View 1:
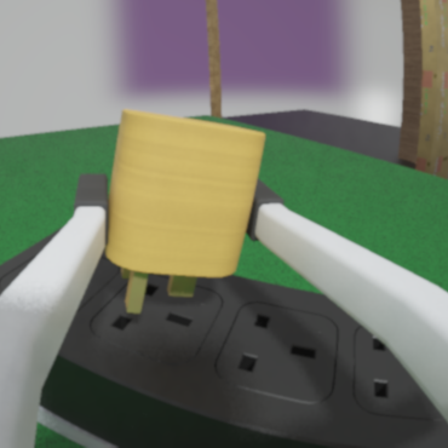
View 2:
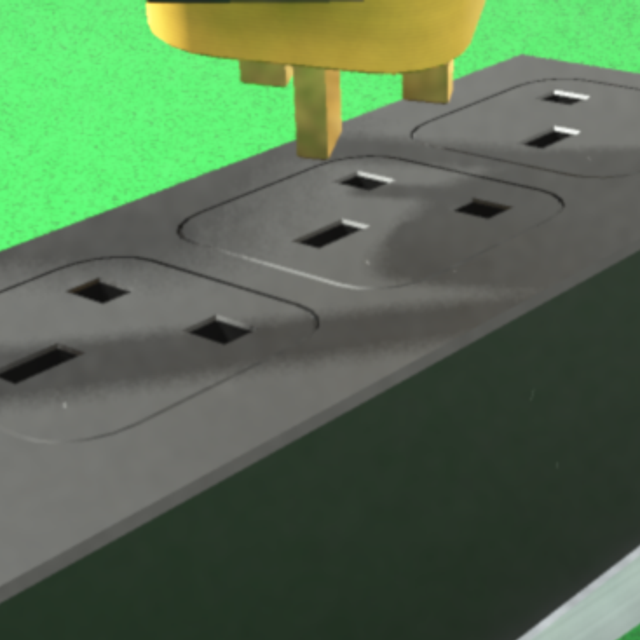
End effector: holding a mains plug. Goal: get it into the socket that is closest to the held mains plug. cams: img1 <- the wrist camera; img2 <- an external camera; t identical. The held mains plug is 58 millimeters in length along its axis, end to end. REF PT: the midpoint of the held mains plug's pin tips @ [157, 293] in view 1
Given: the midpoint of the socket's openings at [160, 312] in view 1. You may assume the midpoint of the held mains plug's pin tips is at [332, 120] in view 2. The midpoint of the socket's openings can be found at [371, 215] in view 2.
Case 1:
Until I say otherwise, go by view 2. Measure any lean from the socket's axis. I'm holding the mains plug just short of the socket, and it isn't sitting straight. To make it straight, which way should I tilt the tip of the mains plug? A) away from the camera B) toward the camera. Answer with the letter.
B
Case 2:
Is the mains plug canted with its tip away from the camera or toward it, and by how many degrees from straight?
Tip away from the camera, 10°
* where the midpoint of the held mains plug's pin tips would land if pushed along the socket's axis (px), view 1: [155, 320]
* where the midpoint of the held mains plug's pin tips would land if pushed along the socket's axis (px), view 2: [344, 210]
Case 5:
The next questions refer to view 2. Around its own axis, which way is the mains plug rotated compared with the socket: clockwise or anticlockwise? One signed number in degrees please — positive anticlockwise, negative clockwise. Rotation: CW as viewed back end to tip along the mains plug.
33
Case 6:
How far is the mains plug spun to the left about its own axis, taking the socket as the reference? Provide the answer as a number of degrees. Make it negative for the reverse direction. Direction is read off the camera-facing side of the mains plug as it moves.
-33
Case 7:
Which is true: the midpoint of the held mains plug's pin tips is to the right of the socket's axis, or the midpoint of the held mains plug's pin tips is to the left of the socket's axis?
left
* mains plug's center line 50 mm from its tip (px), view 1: [186, 144]
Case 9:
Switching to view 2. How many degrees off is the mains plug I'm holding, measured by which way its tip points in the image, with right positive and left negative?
-5°
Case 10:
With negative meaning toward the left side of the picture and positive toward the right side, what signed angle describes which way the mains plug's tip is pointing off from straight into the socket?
-5°
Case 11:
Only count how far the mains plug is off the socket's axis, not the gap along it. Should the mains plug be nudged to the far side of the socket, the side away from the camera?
No
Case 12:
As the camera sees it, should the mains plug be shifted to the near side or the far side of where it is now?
the near side
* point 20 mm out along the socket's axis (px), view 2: [352, 68]
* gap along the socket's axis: 12.6 mm
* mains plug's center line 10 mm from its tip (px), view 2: [329, 49]
